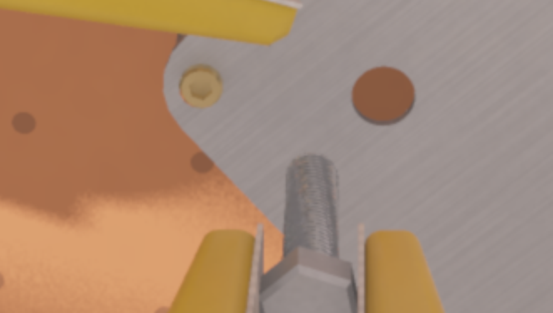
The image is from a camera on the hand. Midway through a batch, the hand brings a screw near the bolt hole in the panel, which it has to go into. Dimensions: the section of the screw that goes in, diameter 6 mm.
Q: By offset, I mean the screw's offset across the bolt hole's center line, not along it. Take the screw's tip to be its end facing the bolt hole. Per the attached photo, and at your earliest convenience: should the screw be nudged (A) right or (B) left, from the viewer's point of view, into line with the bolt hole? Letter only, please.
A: A

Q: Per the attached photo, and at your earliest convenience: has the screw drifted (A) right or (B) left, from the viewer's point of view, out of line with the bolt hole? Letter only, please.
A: B

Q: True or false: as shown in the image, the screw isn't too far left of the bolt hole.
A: False

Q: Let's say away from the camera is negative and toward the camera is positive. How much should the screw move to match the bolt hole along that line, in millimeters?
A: +5 mm

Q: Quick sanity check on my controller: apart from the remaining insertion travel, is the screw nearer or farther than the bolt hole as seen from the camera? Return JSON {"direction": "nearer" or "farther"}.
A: {"direction": "farther"}

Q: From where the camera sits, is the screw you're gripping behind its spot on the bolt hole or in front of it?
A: Behind

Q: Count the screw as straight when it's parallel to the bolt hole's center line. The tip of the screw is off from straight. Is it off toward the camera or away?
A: away

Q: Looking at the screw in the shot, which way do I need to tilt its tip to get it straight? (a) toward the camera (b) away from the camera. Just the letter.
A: a
